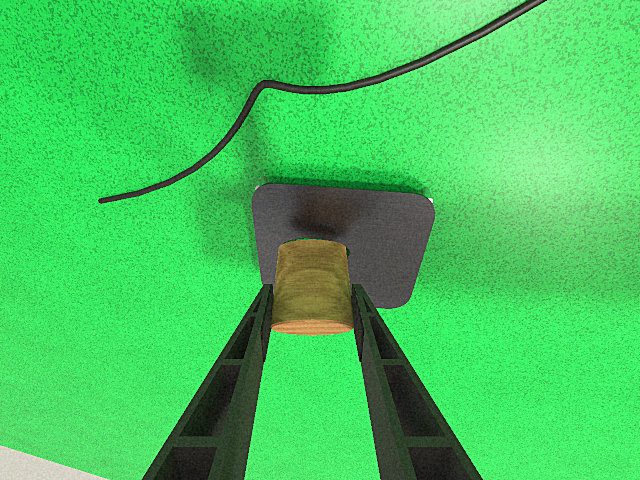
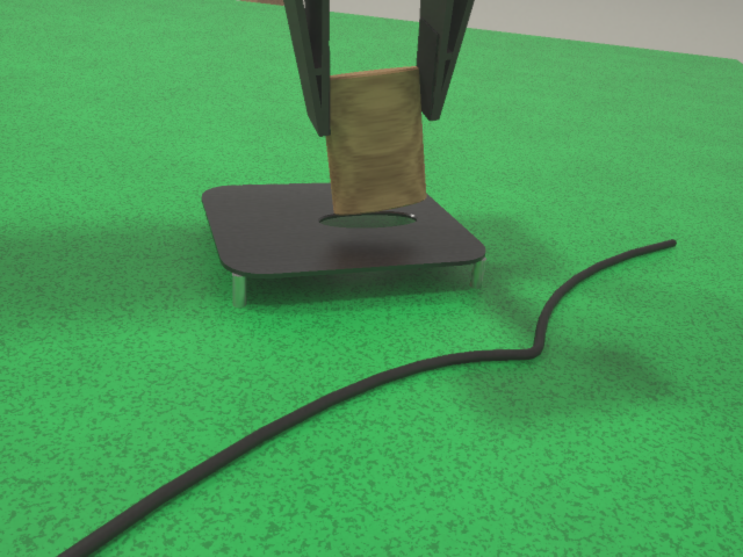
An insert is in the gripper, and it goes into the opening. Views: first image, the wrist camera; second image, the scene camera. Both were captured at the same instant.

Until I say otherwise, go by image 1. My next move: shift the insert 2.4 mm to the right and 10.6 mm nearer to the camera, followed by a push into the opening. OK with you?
No. That move goes the wrong way. Swing the insert's tail end 9 degrees to the left and 6 degrees nearer to the camera, pivoting on its leading end. Shift the insert 2.4 mm to the right and 10.6 mm further from the camera. Then slide it straight in.
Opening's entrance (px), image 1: [315, 250]
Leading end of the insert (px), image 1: [312, 247]
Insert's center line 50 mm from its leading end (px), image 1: [312, 320]
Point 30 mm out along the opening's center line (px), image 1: [309, 283]
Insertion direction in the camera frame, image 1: [0.13, -0.61, 0.78]
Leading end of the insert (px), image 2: [380, 206]
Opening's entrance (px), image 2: [369, 219]
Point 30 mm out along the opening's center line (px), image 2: [374, 152]
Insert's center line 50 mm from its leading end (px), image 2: [370, 83]
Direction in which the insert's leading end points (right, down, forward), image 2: [0.09, 0.93, 0.37]
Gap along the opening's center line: 10.0 mm
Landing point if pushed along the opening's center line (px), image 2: [378, 228]
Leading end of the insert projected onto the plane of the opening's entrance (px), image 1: [314, 237]
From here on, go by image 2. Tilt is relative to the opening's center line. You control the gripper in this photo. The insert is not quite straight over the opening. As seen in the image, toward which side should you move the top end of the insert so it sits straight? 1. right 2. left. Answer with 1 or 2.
1
